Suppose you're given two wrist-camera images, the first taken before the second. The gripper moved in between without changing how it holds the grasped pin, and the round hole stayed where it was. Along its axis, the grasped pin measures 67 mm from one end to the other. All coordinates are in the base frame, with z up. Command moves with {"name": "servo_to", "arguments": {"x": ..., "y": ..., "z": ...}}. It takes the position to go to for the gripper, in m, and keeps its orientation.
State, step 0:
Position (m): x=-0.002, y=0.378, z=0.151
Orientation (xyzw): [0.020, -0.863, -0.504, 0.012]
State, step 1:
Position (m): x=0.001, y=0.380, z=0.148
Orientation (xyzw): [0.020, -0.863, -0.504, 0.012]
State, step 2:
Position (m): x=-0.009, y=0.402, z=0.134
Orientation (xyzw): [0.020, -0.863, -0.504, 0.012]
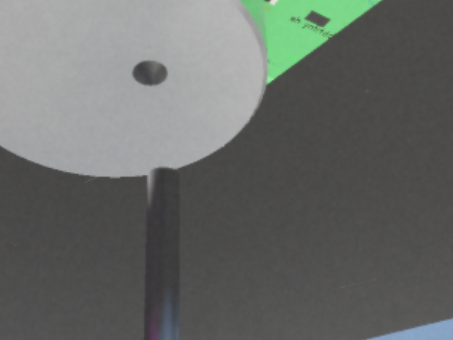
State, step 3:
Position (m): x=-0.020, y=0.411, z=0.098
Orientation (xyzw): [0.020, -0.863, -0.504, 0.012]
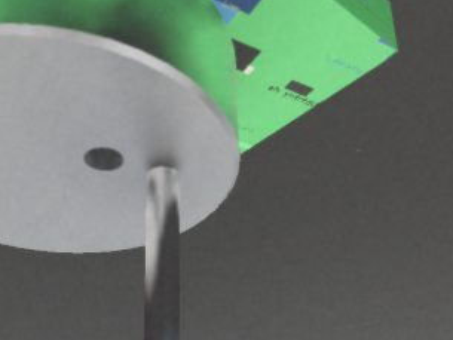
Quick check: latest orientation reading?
[0.020, -0.863, -0.504, 0.012]
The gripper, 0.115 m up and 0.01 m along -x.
{"name": "servo_to", "arguments": {"x": -0.030, "y": 0.411, "z": 0.213}}
